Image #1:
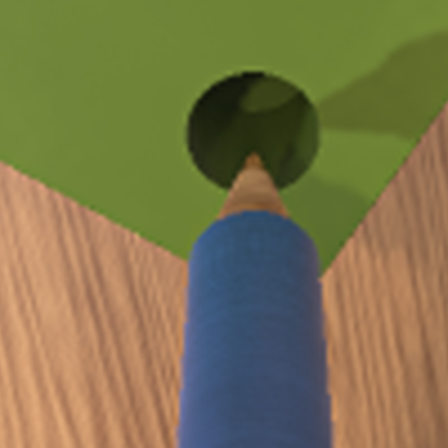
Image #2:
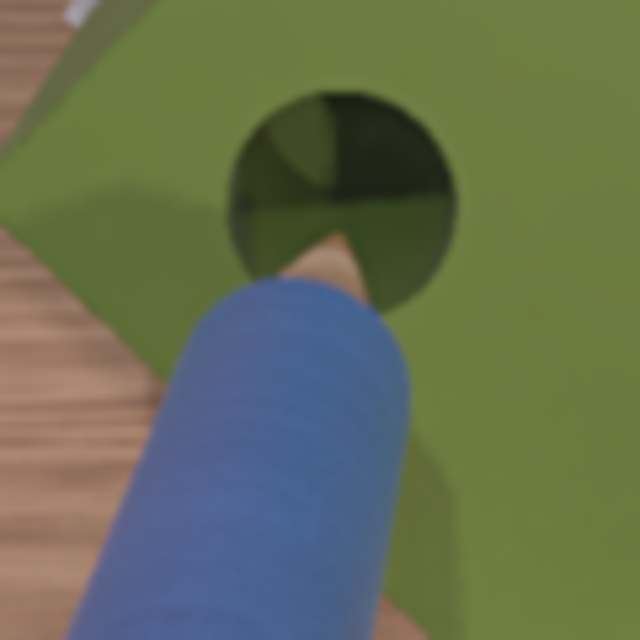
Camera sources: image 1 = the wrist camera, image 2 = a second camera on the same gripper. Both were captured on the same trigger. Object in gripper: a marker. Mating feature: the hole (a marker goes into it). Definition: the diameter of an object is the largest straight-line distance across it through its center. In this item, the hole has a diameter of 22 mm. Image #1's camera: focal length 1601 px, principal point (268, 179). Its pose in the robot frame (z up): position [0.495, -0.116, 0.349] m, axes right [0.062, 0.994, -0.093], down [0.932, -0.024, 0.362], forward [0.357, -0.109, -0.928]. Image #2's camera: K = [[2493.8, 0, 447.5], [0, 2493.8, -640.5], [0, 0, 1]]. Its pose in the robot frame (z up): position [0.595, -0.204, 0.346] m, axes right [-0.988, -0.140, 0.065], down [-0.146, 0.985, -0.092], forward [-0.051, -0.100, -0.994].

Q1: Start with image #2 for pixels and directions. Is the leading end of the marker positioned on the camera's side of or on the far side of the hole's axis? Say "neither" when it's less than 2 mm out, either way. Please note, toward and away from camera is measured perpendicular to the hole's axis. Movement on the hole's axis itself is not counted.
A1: neither
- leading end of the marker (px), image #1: (253, 160)
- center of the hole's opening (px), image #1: (253, 134)
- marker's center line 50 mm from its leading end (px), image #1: (254, 331)
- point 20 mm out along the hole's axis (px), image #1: (253, 187)
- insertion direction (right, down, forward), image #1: [-0.01, -0.42, 0.91]
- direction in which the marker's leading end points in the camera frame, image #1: [-0.01, -0.45, 0.89]
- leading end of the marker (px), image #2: (336, 245)
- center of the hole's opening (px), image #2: (341, 206)
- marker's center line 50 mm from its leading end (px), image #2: (265, 490)
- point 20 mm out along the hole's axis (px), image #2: (327, 283)
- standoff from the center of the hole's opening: 10.4 mm
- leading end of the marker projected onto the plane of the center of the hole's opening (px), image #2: (343, 206)
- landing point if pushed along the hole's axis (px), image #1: (253, 133)

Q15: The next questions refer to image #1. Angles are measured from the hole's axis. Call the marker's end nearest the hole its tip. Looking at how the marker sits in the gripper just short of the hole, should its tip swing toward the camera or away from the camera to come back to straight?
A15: Its tip should swing 2° away from the camera.

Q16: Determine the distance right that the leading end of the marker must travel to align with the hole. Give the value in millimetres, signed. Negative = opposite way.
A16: 0.0
